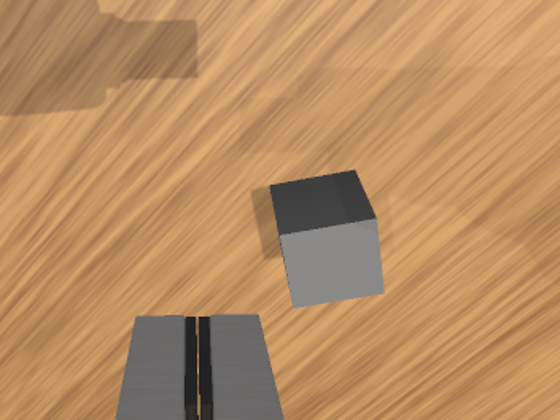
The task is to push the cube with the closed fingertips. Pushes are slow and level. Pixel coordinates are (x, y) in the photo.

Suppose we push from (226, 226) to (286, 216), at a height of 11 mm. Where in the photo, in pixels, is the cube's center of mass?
(324, 237)

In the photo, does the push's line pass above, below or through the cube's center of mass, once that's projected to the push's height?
Above it

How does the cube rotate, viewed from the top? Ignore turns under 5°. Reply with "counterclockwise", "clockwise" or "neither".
clockwise
